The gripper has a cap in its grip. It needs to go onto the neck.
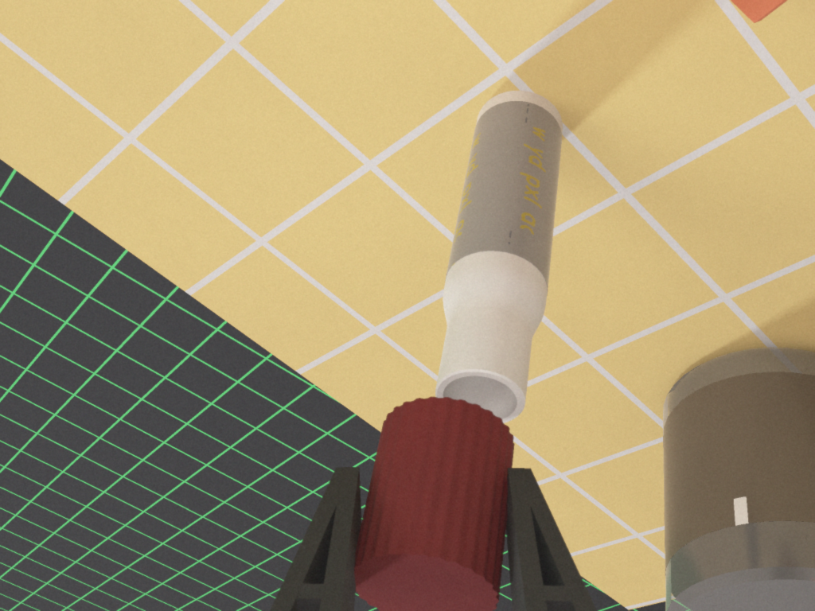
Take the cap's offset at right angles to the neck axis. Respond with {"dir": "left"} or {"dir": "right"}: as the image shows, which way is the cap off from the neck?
{"dir": "left"}
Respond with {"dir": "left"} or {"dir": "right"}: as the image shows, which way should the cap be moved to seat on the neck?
{"dir": "right"}
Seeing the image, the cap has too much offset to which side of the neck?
The left
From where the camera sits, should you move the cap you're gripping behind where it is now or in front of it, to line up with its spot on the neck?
In front
